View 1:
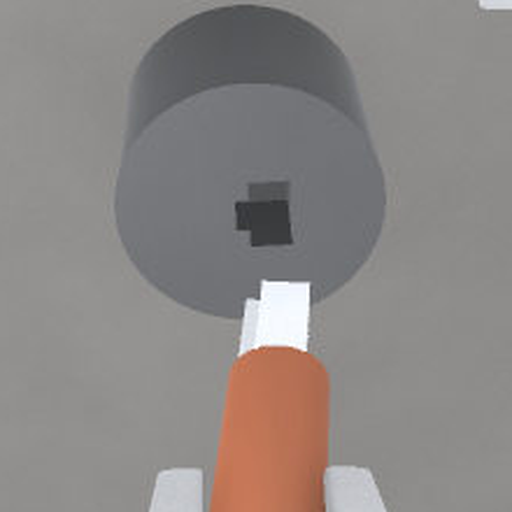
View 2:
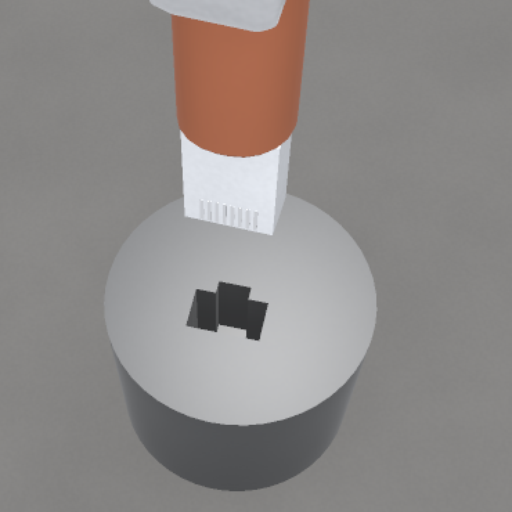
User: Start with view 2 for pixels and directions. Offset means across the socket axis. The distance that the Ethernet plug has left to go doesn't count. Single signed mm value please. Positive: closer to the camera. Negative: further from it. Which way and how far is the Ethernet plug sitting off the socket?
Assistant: 0.7

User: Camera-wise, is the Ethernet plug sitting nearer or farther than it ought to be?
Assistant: nearer

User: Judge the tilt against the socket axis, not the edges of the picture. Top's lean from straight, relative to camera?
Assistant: 6.8° away from the camera.

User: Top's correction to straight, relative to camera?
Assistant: 6.8° toward the camera.

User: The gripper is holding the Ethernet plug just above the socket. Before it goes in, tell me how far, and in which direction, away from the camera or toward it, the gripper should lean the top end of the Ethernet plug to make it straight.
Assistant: 6.8 degrees, toward the camera

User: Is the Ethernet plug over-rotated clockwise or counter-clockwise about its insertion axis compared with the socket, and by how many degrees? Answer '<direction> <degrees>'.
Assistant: clockwise 3.2

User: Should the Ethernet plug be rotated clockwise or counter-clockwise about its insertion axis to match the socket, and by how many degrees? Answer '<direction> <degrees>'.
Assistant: counter-clockwise 3.2

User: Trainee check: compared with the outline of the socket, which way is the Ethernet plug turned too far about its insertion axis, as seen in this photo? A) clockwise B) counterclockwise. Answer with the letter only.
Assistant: A

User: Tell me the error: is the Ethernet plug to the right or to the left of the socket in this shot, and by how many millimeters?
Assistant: To the right, 0.8 millimeters

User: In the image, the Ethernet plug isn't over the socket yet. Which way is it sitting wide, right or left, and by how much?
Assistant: Right, 0.8 mm
